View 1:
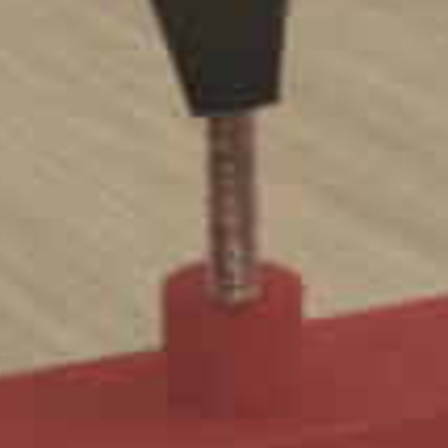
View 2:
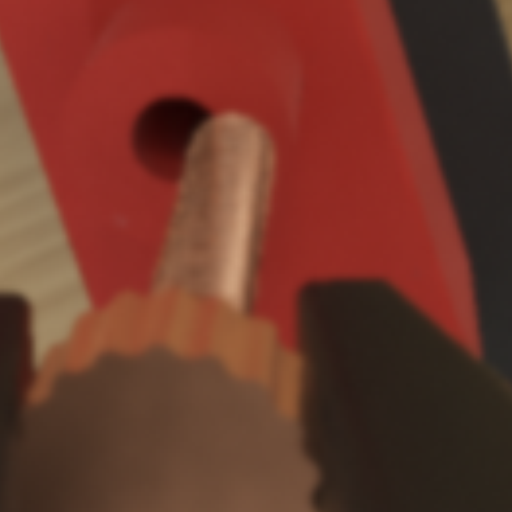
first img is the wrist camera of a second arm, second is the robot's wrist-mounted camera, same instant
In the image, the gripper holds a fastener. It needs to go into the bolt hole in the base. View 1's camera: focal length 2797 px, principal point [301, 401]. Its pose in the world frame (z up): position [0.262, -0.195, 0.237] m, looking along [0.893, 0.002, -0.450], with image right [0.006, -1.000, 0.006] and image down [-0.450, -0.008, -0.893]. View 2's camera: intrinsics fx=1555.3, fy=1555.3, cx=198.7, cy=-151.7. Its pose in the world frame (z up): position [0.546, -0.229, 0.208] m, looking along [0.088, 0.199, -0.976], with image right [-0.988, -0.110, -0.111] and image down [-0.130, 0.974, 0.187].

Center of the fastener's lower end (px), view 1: [233, 291]
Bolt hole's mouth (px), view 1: [232, 286]
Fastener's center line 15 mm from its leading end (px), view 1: [231, 168]
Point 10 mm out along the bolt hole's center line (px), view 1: [232, 205]
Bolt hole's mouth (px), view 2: [176, 139]
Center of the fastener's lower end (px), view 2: [232, 152]
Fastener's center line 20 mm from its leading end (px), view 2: [204, 288]
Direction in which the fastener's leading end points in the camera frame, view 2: [0.10, -0.20, 0.97]
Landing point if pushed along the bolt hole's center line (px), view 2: [234, 146]
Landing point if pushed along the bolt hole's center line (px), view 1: [233, 301]

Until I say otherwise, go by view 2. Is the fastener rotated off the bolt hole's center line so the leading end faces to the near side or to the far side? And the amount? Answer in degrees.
0.6° to the near side

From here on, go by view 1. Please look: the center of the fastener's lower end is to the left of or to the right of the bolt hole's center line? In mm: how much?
0 mm
